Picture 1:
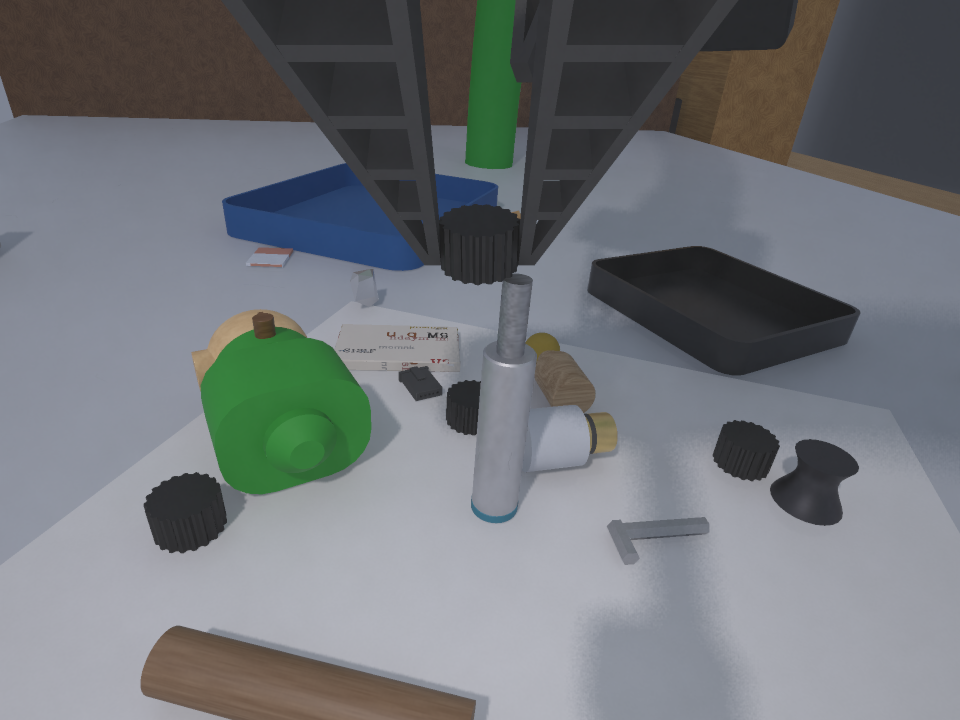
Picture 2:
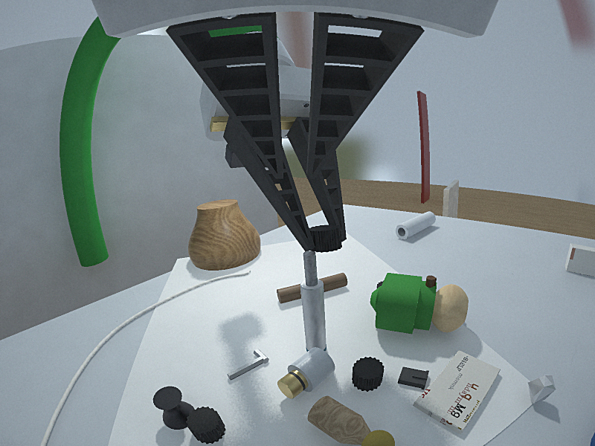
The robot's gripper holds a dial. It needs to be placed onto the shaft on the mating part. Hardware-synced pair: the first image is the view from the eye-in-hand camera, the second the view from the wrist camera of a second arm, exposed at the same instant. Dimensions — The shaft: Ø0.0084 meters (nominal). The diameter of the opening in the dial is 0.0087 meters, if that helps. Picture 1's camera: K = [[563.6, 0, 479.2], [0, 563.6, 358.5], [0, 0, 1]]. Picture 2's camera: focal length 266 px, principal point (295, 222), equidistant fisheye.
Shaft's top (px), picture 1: (517, 279)
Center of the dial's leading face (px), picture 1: (479, 265)
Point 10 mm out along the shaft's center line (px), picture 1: (521, 244)
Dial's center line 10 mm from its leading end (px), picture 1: (479, 232)
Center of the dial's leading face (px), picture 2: (325, 248)
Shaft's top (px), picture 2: (309, 253)
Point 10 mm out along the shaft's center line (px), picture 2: (308, 239)
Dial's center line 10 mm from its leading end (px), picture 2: (324, 233)
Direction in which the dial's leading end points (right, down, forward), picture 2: [0.10, 0.98, 0.15]
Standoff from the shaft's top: 1.7 mm
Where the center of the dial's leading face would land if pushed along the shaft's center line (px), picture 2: (326, 250)
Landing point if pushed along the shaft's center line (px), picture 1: (479, 271)
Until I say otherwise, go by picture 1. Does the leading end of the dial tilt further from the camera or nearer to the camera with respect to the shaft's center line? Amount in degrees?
8 degrees further
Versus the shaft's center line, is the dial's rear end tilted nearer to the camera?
Yes
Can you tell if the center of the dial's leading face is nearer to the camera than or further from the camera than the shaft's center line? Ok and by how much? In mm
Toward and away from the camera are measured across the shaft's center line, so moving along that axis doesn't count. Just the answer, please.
3.2 mm further
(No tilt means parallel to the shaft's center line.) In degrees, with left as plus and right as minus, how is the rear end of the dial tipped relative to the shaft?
+3°
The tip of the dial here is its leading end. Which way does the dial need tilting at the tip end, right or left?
Left
